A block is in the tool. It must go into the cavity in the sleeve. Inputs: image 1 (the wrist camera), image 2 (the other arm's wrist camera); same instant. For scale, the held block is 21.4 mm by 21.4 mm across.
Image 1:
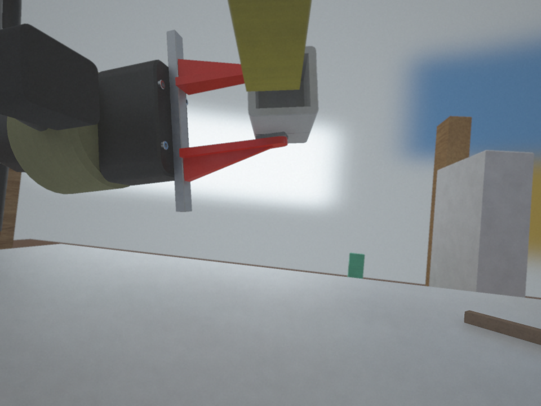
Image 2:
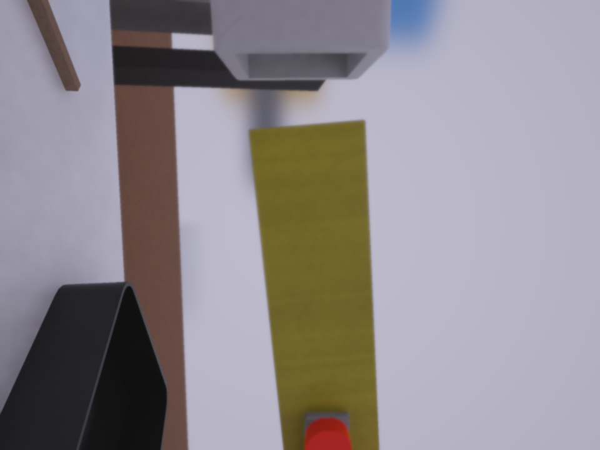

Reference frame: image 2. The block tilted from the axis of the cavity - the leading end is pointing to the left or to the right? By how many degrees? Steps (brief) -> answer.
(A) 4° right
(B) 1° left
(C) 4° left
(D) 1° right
Leading end at [304, 127]
50 mm back along its center line: [321, 342]
If it were straight, that would be at [306, 343]
The difference has a component of 14.6 px to the right
At about 4.17 px/mm, that's 14.6 / 4.17 = 3.5 mm
Its back end leans asin(3.5 / 50) = 4° that way, so its leading end points to the left
So: C
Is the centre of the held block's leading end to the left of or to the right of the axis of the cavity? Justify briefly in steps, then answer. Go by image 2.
Leading end at [304, 127], cavity at [299, 67]
Gap along the axis ≈ 12.7 mm
Pushed straight in, it lands at [303, 62]
Its miss has a component of 4.3 px to the right
Scale that way ≈ 4.78 px/mm
Offset = 4.3 / 4.78 = 0.9 mm
So: right
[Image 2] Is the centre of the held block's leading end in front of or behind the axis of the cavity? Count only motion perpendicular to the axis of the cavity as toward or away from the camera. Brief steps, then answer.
Image 2: leading end at [304, 127], cavity at [299, 67]
Image 1: leading end at [272, 66], cavity at [282, 80]
Let g be the gap along the axis, d the offset away from image 2's camera, and s the offset to the right in image 2
s ≈ 0.9 mm
In image 2 it looks 11.6 mm out along the axis: 0.98 g + 0.19 d = 11.6
In image 1 it looks -4.4 mm across the axis (right is positive): 0.99 d - 0.11 s = -4.4
Solving: g = 12.7 mm, d = -4.3 mm
So: in front
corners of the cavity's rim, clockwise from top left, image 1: [254, 55], [308, 53], [310, 106], [255, 108]
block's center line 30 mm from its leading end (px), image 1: [270, 14]
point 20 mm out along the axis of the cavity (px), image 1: [283, 58]
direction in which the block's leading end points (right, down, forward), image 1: [0.02, 0.13, 0.99]
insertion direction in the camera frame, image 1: [0.02, 0.06, 1.00]
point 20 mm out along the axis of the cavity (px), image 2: [300, 161]
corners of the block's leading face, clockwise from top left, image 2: [248, 129], [365, 119], [346, 125], [257, 133]
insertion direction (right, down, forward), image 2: [-0.01, -0.98, -0.21]
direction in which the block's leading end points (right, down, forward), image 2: [-0.08, -0.97, -0.21]
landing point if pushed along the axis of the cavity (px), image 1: [272, 79]
